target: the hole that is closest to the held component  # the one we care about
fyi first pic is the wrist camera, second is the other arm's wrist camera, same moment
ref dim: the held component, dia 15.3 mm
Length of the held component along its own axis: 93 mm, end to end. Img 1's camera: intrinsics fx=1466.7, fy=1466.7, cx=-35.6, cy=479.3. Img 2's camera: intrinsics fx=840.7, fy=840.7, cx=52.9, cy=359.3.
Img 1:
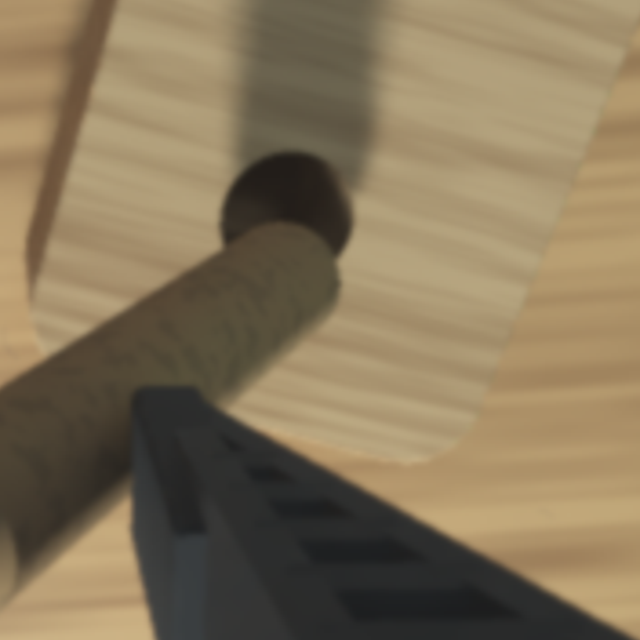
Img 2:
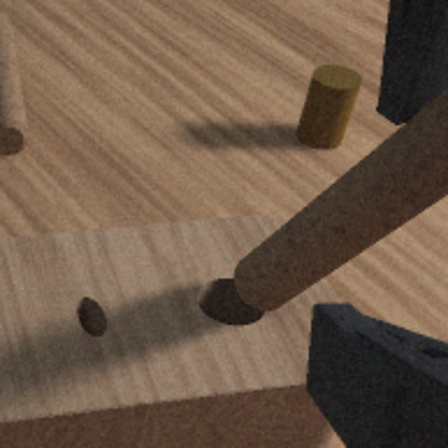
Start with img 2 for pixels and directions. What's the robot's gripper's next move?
Swing the held component's rear end 21° left and 19° farther from the camera, pivoting on its tip. Shift the held component 5 mm left and 5 mm closer to the camera. Then push it straight in.
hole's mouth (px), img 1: x=286, y=219
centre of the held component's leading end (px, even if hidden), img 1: x=286, y=278
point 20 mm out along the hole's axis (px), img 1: x=319, y=250
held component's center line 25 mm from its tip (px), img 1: x=218, y=328
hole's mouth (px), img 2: x=231, y=301
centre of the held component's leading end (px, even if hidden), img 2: x=257, y=285
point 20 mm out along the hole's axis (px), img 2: x=248, y=239
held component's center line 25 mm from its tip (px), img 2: x=312, y=244
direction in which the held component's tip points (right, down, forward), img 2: [-0.28, 0.29, 0.91]
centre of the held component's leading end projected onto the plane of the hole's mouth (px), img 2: x=254, y=294
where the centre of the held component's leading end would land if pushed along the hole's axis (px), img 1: x=282, y=273
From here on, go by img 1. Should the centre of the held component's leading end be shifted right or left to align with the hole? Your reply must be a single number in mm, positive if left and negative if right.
0
